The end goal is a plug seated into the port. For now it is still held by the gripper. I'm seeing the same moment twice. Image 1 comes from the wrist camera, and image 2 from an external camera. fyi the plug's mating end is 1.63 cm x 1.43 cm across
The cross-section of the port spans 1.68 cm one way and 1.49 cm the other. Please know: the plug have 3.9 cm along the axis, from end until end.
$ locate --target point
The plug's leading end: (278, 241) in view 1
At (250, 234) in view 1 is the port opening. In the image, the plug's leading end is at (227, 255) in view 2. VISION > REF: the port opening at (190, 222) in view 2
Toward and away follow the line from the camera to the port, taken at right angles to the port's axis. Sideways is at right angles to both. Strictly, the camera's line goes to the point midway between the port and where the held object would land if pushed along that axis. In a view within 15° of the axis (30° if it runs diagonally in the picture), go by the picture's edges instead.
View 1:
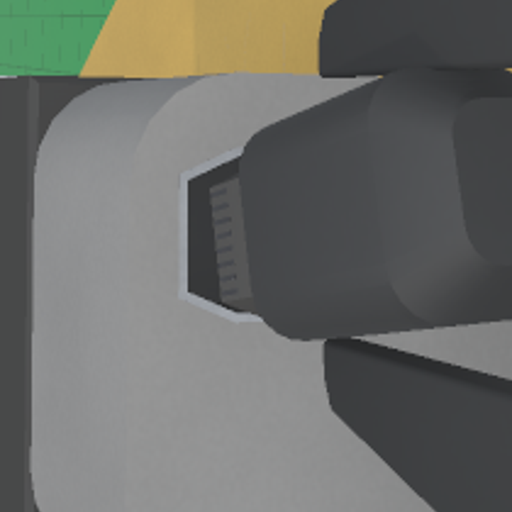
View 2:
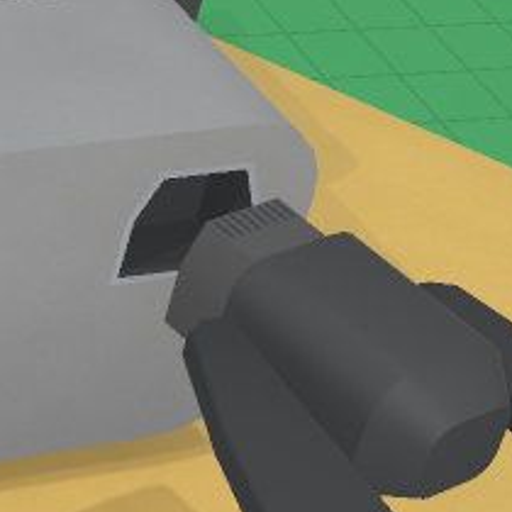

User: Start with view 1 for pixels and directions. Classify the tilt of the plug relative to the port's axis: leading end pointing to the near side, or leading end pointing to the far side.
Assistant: far side

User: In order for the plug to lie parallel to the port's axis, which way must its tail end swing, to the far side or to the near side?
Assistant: far side

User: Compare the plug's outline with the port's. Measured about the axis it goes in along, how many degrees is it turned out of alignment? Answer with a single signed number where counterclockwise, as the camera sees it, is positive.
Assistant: +2 degrees

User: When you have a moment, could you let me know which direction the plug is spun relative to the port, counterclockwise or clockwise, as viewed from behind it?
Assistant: Counterclockwise

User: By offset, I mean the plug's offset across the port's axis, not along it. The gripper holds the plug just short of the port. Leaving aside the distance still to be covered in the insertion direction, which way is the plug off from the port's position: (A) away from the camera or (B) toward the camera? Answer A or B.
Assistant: B

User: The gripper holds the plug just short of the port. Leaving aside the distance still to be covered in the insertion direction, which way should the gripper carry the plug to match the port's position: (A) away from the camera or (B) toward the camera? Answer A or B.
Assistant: A

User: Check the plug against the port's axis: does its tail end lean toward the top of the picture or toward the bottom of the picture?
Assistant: up

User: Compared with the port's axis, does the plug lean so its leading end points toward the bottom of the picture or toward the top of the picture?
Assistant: down

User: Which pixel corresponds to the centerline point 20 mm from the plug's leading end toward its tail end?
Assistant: (384, 214)

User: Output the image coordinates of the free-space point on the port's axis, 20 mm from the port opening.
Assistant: (348, 250)

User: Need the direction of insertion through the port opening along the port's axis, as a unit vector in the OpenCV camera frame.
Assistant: [-0.37, 0.00, 0.93]

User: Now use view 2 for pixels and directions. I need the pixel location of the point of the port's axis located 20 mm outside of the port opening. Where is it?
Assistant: (276, 323)

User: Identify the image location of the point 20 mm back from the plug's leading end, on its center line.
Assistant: (344, 353)

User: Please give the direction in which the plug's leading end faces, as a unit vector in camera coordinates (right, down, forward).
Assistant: [-0.51, -0.55, 0.66]

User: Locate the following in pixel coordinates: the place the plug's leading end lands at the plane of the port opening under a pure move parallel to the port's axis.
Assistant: (192, 215)

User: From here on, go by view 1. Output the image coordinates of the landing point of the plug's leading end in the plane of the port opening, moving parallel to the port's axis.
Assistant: (241, 235)
